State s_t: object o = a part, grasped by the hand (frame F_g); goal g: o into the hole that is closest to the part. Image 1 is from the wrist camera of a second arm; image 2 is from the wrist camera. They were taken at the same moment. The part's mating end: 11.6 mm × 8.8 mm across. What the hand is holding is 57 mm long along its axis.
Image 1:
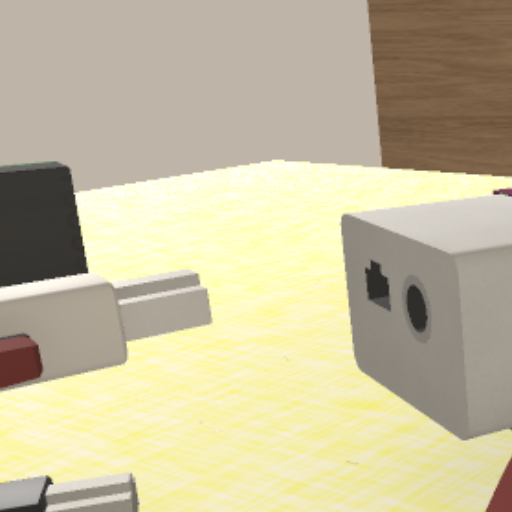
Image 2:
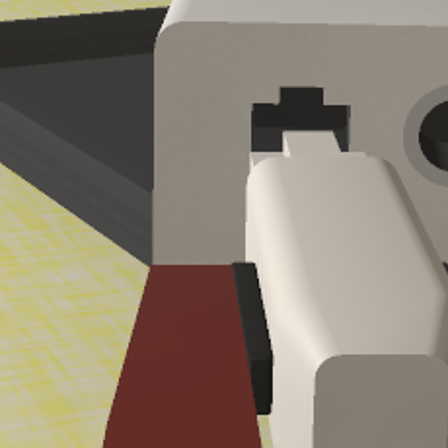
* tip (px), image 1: (198, 299)
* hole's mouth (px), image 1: (377, 289)
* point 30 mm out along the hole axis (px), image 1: (225, 315)
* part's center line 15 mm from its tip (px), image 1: (111, 317)
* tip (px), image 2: (306, 182)
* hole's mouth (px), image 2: (300, 132)
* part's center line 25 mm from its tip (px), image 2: (332, 266)
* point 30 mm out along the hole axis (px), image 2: (298, 205)
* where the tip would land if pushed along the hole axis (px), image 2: (306, 101)
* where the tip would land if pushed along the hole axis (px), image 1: (377, 271)

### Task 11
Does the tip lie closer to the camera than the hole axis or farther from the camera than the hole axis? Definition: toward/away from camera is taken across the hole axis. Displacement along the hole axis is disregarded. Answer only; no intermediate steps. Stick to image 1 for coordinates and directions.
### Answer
closer

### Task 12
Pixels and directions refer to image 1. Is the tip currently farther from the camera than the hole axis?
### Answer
no

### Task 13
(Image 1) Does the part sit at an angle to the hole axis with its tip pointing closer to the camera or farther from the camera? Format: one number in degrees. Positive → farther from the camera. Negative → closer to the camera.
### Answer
5

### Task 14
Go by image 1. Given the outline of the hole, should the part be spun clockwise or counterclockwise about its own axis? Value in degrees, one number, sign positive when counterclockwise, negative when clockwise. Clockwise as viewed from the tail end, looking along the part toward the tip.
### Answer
0

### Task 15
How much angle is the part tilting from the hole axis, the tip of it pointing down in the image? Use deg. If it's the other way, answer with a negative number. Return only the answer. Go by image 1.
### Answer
-2

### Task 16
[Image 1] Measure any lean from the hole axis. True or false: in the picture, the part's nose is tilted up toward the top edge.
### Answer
True
